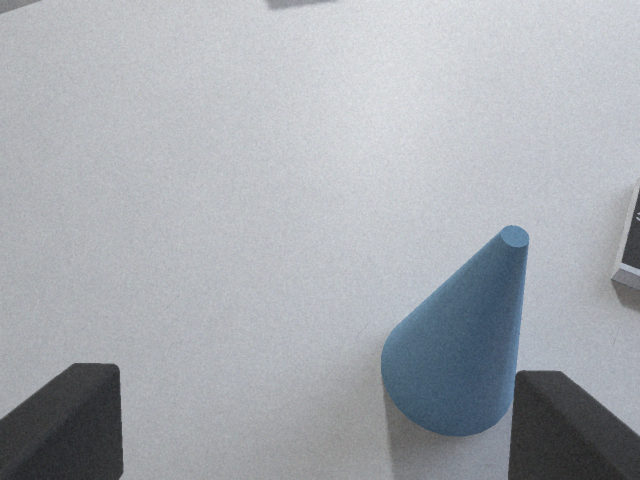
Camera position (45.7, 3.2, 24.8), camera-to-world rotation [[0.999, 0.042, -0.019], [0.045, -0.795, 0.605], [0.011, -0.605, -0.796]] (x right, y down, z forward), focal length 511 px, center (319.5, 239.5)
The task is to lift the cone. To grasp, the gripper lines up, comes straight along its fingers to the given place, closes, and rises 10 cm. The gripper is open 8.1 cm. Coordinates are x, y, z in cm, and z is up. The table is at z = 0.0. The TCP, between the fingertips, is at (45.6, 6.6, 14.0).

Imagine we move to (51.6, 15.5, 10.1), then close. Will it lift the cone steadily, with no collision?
Yes.
